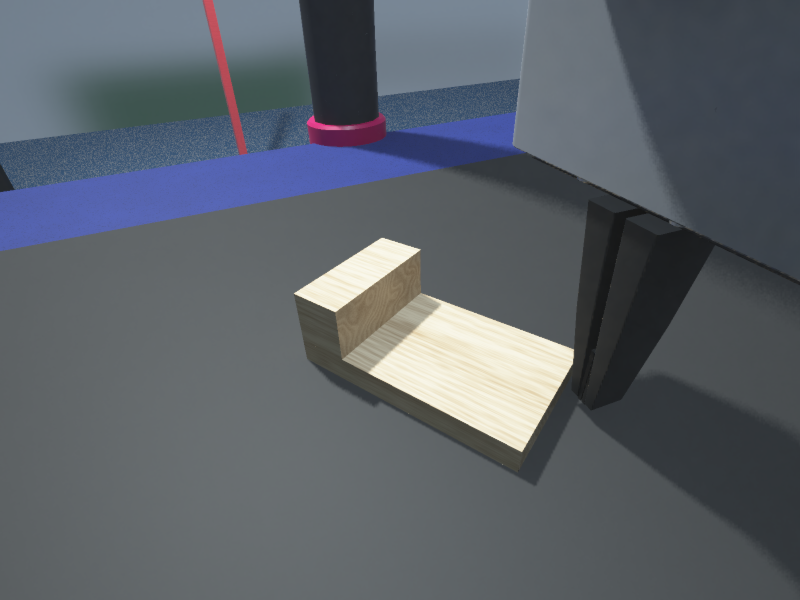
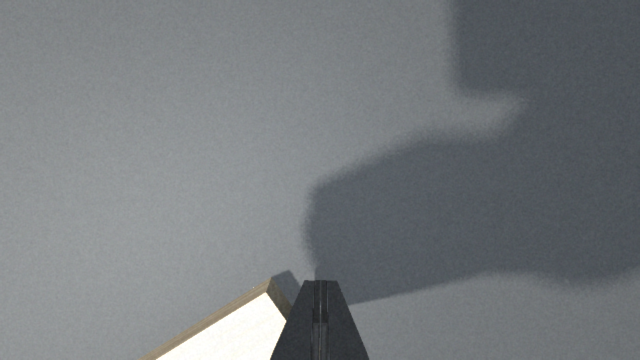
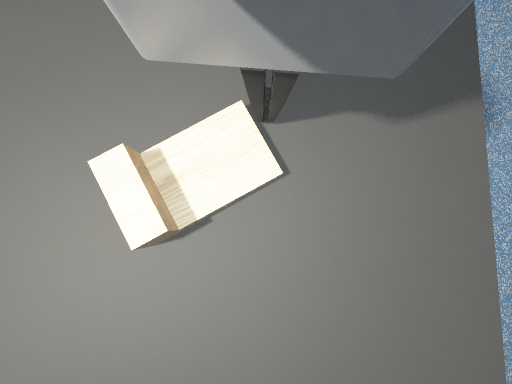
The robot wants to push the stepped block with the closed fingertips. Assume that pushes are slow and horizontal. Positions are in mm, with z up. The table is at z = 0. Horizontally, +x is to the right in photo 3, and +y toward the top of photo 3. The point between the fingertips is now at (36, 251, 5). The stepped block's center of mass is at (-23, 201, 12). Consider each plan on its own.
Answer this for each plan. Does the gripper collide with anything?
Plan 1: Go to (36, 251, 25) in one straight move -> No.
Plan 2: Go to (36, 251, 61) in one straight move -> No.
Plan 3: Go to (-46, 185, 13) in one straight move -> Yes.
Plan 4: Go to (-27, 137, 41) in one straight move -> Yes.
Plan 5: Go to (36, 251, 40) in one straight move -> No.
